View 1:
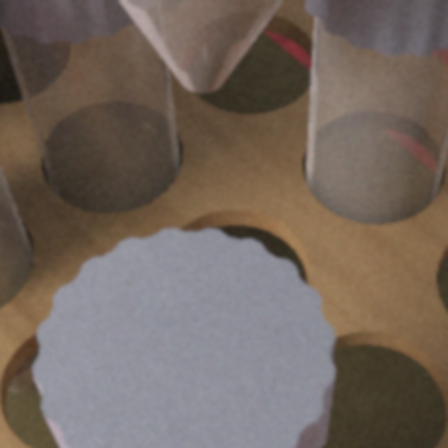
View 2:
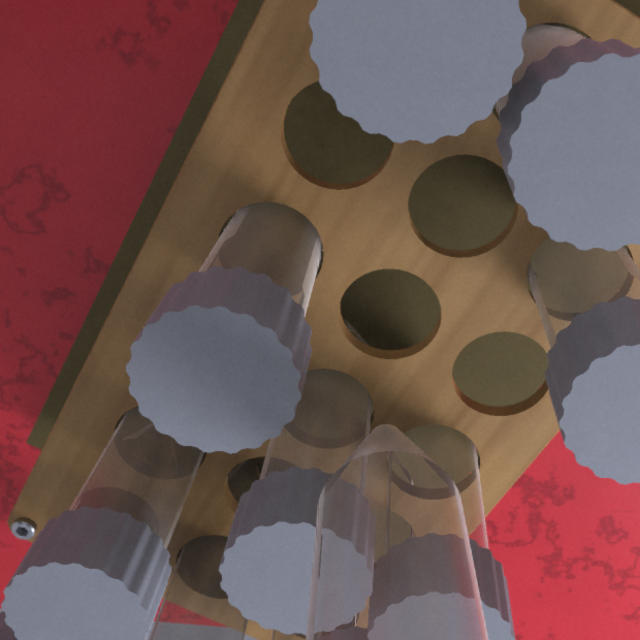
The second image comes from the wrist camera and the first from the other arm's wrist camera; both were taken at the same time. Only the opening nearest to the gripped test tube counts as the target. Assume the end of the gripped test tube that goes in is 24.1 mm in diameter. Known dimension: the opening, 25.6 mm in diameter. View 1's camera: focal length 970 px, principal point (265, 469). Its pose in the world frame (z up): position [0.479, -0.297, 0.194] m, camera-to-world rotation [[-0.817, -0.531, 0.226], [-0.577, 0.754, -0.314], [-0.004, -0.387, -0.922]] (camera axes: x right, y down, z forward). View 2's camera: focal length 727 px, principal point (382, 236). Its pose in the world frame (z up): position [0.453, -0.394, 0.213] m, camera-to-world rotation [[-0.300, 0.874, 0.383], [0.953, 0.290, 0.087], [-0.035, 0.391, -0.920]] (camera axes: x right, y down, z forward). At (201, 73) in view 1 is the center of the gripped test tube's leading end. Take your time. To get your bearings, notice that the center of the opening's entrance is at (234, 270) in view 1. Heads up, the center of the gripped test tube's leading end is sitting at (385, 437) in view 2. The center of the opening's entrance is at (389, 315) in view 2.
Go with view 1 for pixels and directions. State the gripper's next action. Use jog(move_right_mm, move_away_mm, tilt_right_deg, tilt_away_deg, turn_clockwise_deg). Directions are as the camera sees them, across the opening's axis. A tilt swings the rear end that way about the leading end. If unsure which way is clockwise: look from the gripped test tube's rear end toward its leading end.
jog(2.7, -0.7, -3, 5, 0)
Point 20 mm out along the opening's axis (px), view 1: (229, 194)
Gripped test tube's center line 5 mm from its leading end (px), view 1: (201, 46)
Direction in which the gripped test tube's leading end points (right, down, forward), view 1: [-0.05, 0.31, 0.95]
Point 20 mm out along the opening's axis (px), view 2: (387, 359)
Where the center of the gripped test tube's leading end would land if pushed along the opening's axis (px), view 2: (391, 324)
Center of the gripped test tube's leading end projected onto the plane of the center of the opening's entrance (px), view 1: (218, 268)
